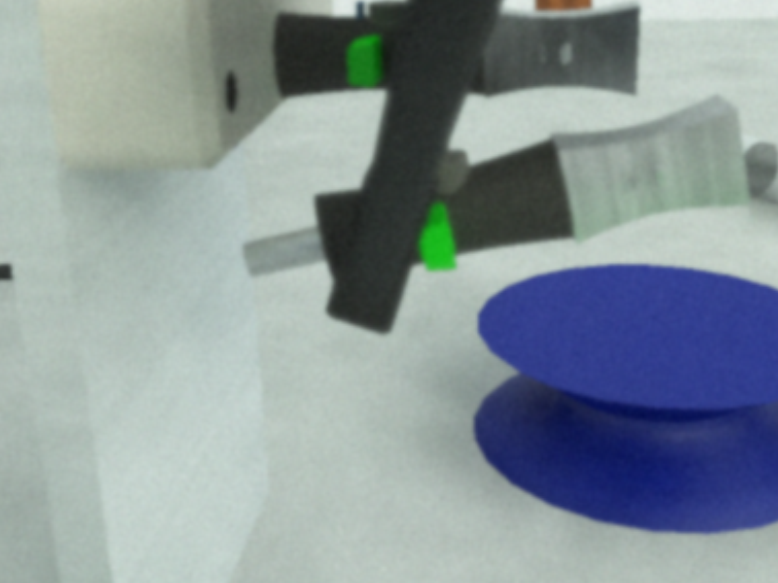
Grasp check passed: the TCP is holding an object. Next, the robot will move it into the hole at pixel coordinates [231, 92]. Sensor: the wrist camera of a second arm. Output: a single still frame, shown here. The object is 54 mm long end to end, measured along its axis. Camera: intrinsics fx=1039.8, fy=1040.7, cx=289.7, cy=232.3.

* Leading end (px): [248, 260]
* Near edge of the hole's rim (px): [224, 90]
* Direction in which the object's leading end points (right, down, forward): [-0.96, 0.22, 0.16]
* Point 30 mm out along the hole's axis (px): [506, 87]
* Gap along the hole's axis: 1 mm
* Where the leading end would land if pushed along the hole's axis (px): [238, 260]
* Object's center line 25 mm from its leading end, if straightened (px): [468, 265]
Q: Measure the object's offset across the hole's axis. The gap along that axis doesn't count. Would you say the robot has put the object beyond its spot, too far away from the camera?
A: Yes
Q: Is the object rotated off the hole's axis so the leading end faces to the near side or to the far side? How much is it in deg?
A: Near side, 5 degrees
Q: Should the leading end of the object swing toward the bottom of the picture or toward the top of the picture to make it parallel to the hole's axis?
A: Up
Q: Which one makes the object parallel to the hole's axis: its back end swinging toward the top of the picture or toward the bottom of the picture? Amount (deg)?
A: Down, 14 degrees
